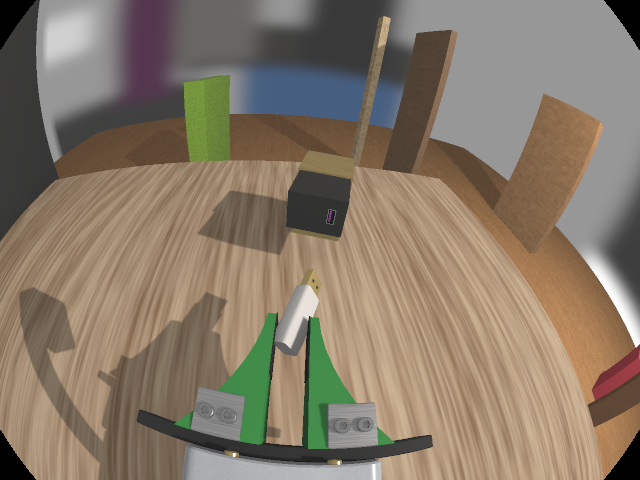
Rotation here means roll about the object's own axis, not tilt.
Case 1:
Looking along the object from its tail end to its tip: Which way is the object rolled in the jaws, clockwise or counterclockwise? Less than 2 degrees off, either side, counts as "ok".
counterclockwise
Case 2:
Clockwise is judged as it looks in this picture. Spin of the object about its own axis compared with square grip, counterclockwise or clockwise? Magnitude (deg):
counterclockwise, 31 degrees
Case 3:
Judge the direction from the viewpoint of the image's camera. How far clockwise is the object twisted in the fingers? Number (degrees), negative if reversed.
-31
